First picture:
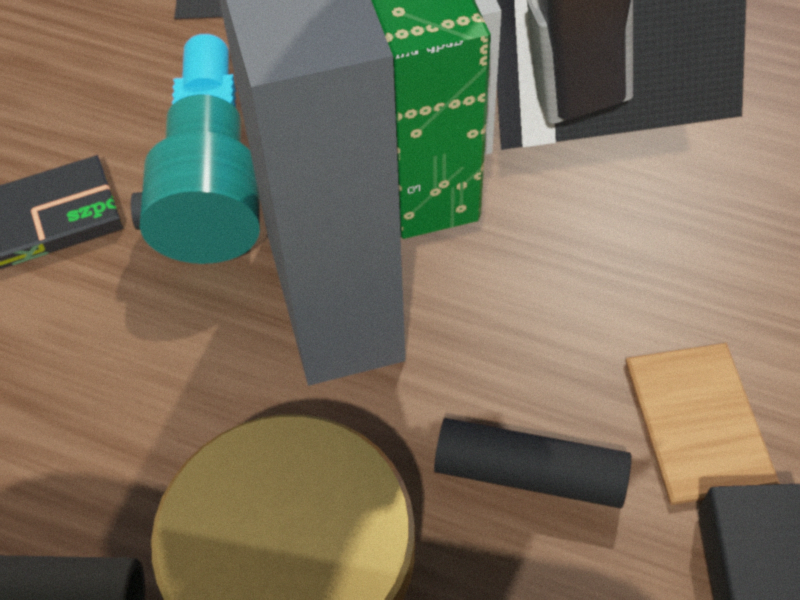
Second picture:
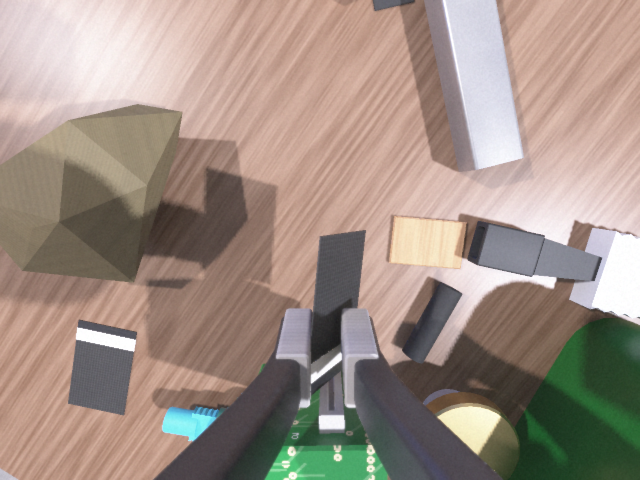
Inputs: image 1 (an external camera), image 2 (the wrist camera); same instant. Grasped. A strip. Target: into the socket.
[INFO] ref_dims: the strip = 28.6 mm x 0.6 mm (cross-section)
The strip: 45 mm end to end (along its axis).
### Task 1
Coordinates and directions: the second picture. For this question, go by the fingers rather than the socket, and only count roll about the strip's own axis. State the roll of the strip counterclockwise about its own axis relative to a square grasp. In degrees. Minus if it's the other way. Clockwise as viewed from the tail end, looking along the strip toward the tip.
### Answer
-30
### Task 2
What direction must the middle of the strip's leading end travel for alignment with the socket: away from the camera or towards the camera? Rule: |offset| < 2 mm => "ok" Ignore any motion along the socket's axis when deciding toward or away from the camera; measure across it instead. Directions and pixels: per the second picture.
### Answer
ok
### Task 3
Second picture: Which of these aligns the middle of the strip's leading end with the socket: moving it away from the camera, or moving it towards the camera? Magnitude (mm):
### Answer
0.2 mm away
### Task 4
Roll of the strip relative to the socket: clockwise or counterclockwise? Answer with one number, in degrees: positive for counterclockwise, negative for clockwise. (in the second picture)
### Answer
-30
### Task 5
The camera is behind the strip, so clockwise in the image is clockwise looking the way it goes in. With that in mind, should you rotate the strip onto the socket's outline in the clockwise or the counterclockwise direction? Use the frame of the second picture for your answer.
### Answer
Rotate it in the counterclockwise direction.
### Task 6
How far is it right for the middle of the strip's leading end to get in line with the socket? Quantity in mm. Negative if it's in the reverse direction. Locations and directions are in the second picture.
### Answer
0.0
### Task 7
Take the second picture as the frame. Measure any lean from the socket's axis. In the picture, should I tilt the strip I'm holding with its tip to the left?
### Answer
No
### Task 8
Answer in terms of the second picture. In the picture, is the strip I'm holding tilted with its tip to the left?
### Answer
Yes
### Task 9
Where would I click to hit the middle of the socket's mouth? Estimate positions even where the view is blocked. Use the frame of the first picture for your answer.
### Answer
x=490, y=74
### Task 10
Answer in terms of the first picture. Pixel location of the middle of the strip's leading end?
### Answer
x=495, y=72
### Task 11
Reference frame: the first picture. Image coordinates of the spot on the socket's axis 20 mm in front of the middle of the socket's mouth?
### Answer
x=597, y=50
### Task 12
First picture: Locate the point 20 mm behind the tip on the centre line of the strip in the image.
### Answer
x=607, y=57
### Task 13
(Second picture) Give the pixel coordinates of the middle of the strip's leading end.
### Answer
x=330, y=378
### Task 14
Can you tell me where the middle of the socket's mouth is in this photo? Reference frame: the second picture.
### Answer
x=330, y=381
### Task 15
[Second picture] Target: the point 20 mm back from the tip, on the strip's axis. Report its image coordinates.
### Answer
x=337, y=315
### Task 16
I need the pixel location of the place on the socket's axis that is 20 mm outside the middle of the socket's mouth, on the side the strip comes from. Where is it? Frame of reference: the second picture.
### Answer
x=329, y=318
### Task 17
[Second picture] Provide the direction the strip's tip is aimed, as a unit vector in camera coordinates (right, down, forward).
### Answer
[-0.09, 0.99, 0.14]
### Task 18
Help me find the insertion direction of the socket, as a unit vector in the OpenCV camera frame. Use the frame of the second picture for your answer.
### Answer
[0.03, 0.99, 0.14]
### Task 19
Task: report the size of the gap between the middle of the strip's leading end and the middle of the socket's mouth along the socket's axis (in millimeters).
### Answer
1.0
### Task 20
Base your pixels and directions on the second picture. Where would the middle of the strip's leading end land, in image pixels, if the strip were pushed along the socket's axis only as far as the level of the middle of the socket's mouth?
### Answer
x=330, y=381
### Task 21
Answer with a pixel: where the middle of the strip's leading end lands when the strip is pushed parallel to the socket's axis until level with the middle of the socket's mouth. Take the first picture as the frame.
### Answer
x=490, y=73
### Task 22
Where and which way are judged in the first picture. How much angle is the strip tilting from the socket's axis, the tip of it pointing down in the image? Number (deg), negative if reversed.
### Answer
-5
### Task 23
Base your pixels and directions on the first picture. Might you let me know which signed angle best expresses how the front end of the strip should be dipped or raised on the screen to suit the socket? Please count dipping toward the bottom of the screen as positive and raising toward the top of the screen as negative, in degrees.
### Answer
+5°
